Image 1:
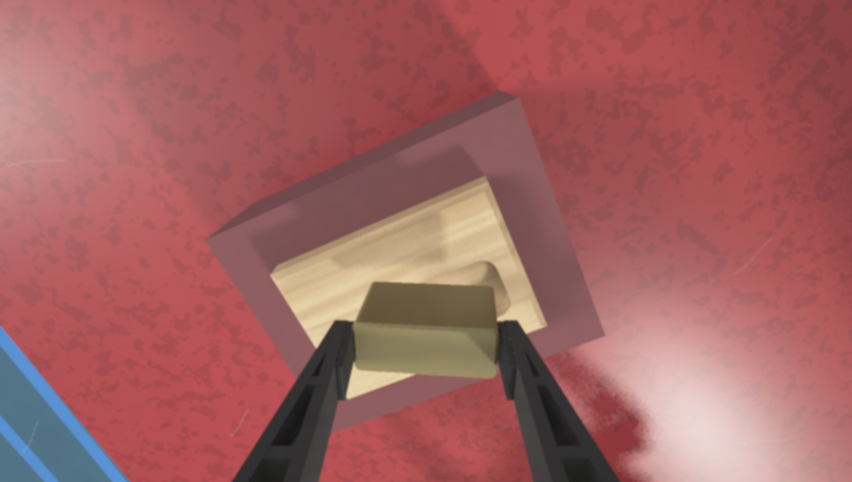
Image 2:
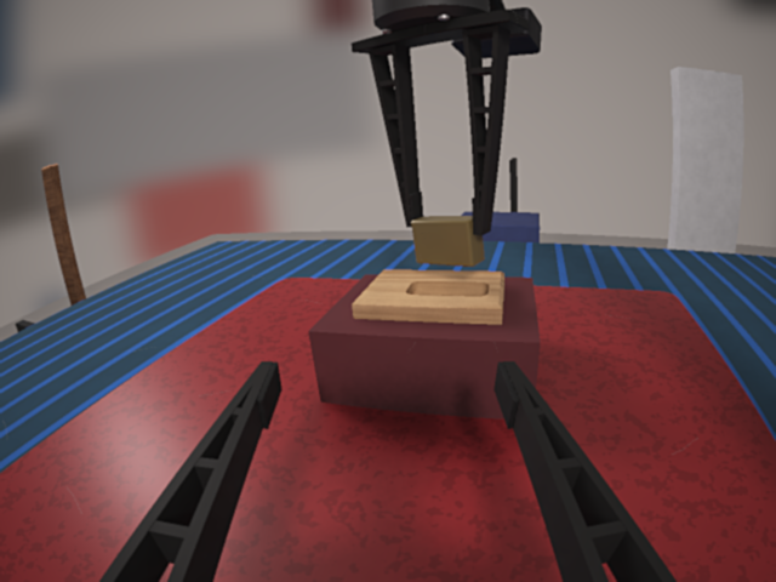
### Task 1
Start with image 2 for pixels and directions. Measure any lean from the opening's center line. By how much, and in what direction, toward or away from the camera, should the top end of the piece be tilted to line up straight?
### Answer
1.6° toward the camera
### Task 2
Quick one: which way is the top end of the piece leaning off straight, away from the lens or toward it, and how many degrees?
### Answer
Away from the lens, 1.6°
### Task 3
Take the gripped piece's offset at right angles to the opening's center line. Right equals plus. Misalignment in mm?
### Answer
1.6 mm
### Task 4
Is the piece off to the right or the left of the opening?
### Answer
It's off to the right.
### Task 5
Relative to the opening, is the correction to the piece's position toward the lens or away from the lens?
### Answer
Toward the lens
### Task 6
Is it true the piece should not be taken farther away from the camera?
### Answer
Yes
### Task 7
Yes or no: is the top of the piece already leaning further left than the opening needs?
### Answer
yes
